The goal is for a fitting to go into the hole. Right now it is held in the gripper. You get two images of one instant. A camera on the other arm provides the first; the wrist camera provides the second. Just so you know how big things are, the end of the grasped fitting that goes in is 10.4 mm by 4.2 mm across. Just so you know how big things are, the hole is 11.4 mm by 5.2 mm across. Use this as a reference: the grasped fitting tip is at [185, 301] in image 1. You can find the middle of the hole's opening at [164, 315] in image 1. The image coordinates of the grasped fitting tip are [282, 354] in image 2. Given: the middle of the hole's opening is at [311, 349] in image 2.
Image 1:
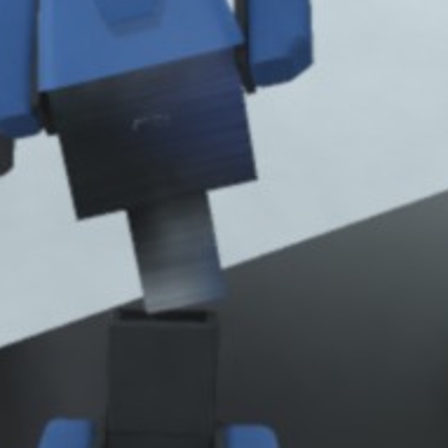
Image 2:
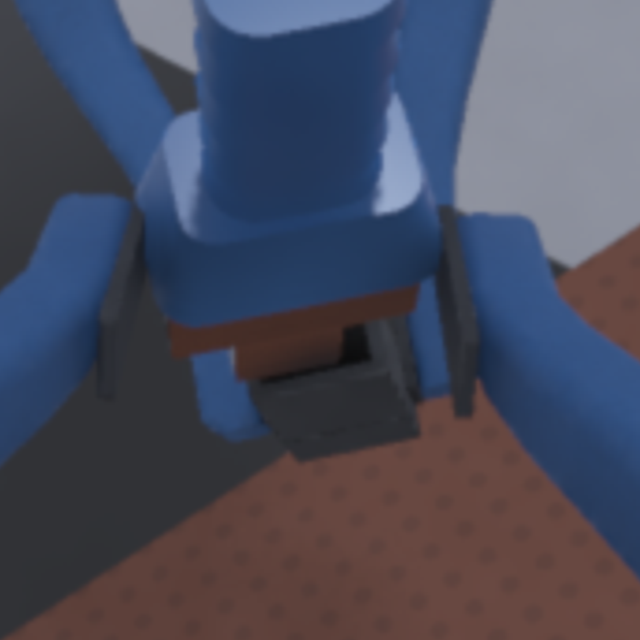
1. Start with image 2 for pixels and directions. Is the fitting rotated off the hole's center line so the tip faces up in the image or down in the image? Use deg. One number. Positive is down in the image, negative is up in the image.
2
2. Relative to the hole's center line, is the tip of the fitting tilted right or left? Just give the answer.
left
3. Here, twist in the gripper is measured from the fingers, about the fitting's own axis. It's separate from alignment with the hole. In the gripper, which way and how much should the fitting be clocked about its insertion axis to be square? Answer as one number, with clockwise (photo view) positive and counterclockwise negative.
15°
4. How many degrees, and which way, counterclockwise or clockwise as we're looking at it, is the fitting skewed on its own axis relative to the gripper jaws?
15 degrees counterclockwise
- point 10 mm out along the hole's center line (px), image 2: [291, 315]
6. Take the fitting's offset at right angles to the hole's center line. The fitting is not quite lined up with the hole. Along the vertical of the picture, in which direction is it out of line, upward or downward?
Downward
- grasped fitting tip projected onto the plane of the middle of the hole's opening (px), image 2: [286, 360]
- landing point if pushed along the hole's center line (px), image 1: [184, 315]
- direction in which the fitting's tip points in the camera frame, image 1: [0.22, 0.90, 0.36]
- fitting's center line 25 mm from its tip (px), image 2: [287, 247]
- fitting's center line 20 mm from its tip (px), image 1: [155, 146]
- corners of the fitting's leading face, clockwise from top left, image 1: [147, 305], [221, 289], [224, 297], [148, 313]
